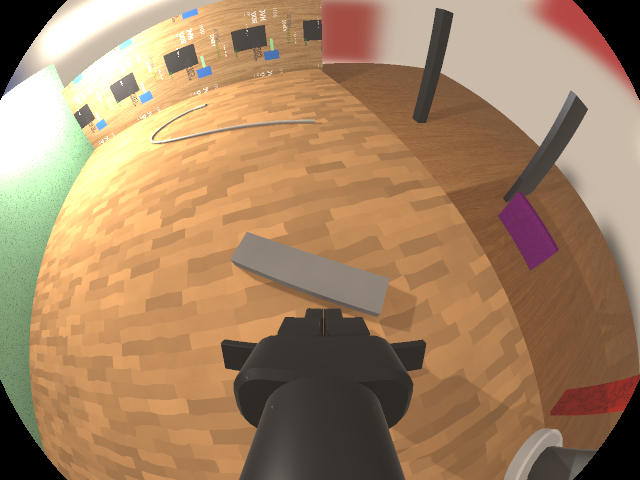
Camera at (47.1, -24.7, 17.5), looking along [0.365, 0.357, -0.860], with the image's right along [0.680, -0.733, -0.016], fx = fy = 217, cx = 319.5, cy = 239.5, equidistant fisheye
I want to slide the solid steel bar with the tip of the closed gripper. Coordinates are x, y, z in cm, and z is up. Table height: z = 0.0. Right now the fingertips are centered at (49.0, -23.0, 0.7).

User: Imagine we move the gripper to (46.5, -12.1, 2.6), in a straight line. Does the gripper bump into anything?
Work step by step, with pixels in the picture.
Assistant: Path of the gripper's tip: (323, 322) to (209, 247)
Height above the table: 0.7 cm to 2.6 cm
Nothing is in the way.
Answer: No.
